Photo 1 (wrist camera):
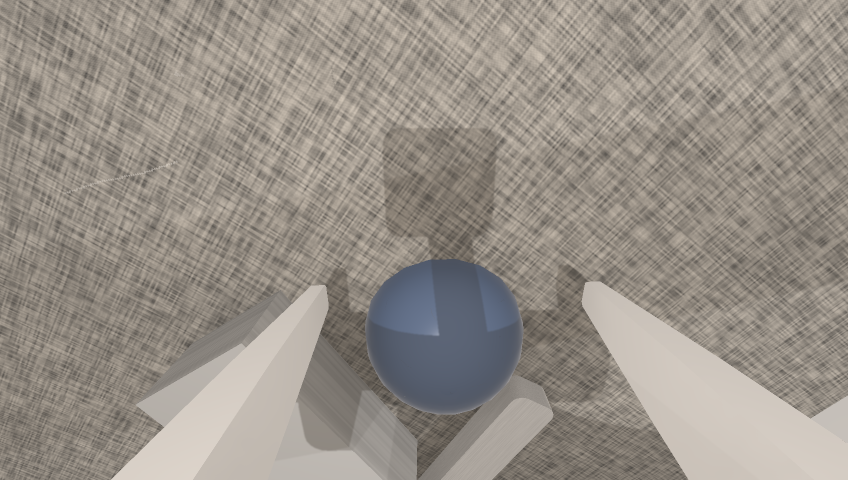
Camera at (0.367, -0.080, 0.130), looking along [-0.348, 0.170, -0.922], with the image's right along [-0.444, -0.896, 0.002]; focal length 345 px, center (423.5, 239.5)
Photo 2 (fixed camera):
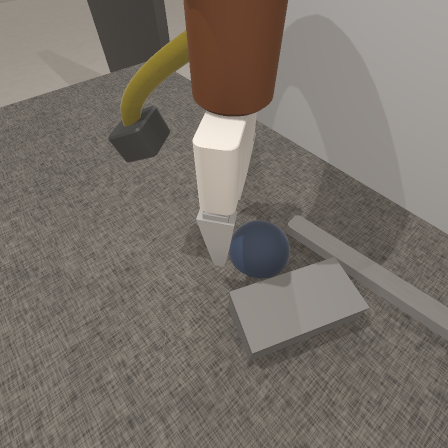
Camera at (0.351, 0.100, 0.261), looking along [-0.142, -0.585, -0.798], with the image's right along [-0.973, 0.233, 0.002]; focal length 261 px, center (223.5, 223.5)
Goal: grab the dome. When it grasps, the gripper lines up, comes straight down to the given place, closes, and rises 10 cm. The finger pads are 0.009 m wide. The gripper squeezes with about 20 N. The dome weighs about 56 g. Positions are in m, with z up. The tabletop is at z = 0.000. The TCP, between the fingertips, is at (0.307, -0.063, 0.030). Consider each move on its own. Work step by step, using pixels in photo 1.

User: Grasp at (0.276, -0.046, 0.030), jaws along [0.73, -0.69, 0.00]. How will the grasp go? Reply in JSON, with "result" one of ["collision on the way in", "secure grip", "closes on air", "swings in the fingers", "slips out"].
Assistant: Open fingertips: (417, 449) and (491, 277)
Their height above the table: 0.030 m
Way in: clear.
The fingers overlap it by 0.005 m from their tips.
They meet a corner or a slope.
That's too steep for friction to hold.
Answer: {"result": "slips out"}

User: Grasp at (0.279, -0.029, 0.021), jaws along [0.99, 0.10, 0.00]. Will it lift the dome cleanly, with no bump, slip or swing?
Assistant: Open fingertips: (340, 288) and (459, 431)
Their height above the table: 0.021 m
Way in: clear.
The fingers overlap it by 0.012 m from their tips.
They meet a corner or a slope.
That's too steep for friction to hold.
Answer: No

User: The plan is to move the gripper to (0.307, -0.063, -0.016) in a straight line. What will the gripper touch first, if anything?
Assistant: Path of the gripper's tip: (455, 293) to (446, 241)
Height above the table: 0.030 m to -0.016 m
After 0.031 m, a finger hits the table at (561, 246).
Answer: The table

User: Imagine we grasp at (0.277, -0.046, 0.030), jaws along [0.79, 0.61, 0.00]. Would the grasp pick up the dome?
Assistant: Open fingertips: (338, 330) and (543, 408)
Their height above the table: 0.030 m
Way in: clear.
The fingers overlap it by 0.006 m from their tips.
They meet a corner or a slope.
That's too steep for friction to hold.
Answer: No

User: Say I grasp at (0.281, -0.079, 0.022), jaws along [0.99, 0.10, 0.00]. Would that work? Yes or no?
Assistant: Open fingertips: (463, 226) and (565, 390)
Their height above the table: 0.022 m
Way in: clear.
Between the pads: nothing. They close 0.002 m to the side of it.
Answer: No
